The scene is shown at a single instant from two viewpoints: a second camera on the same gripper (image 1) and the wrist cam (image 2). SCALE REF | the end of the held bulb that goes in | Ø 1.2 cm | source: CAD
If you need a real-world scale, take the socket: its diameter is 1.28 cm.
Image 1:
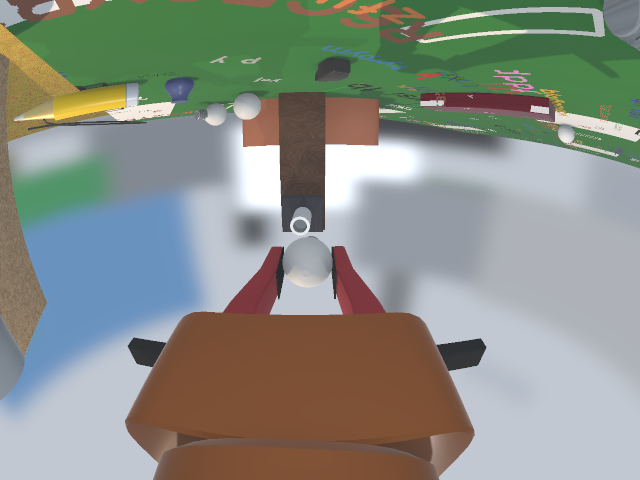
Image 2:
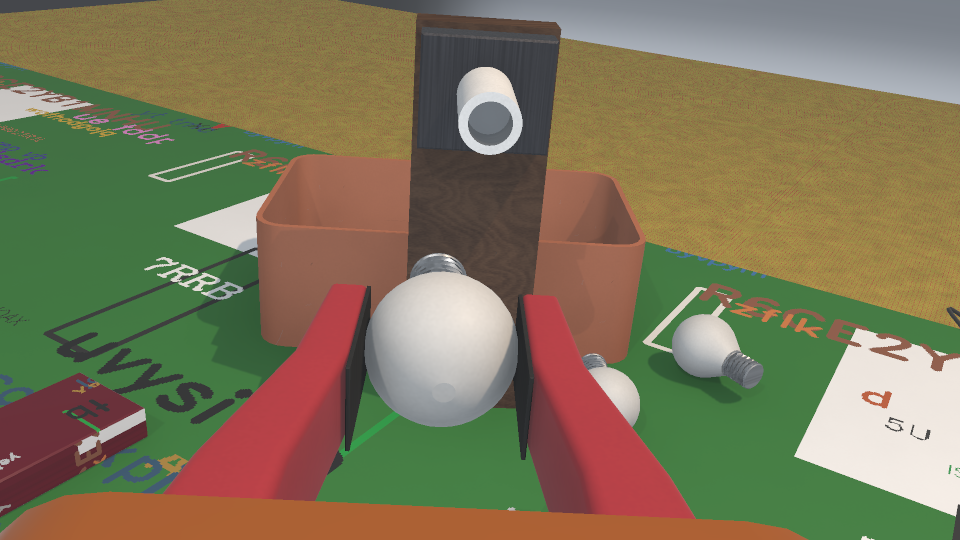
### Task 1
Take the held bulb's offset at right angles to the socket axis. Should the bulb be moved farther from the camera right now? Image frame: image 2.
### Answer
No
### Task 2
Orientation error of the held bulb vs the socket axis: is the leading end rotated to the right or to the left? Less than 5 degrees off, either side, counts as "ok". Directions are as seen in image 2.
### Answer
ok
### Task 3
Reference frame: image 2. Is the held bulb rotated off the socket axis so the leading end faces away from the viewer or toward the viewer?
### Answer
Toward
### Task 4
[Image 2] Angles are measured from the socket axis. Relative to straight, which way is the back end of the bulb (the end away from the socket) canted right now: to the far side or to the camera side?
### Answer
Far side
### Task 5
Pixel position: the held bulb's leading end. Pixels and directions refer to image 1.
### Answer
(311, 244)
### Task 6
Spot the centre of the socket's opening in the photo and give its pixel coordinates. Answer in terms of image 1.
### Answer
(300, 226)
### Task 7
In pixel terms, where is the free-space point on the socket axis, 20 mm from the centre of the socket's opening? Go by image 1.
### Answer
(298, 233)
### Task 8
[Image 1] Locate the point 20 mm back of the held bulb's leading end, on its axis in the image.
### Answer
(308, 256)
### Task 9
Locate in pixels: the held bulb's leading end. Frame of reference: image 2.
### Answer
(438, 277)
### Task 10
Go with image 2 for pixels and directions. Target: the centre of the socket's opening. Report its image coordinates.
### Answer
(490, 123)
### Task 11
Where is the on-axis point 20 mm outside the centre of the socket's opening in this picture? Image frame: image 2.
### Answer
(494, 143)
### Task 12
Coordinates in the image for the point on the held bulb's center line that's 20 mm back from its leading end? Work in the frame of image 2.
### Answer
(440, 326)
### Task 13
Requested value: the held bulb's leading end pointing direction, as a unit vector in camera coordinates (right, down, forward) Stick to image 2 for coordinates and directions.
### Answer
[-0.07, -0.45, 0.89]
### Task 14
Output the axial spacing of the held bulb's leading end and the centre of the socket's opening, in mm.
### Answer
75.2
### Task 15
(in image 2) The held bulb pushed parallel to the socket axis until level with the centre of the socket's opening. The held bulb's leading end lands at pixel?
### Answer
(439, 165)
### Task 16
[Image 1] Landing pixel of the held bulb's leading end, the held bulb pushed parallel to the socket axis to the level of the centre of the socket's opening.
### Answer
(314, 212)
